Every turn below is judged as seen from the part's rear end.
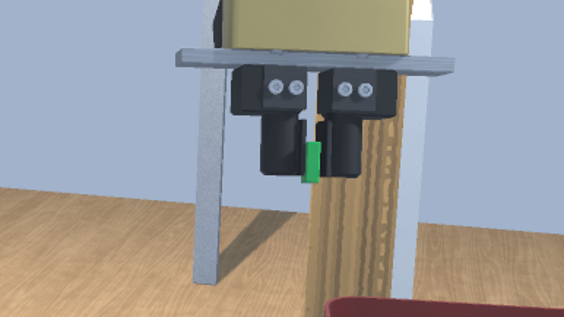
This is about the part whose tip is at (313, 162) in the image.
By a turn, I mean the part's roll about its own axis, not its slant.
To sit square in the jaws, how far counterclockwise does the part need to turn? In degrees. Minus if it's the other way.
-1
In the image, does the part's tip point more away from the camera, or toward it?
Toward
